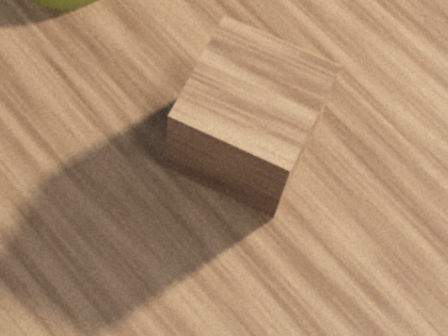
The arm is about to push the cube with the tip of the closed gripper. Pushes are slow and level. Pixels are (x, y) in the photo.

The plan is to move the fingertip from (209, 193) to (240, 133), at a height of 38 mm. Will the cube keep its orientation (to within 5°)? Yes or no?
Yes

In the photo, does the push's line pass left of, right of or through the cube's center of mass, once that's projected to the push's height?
Through it

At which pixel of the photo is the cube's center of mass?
(249, 119)

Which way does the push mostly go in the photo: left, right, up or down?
up
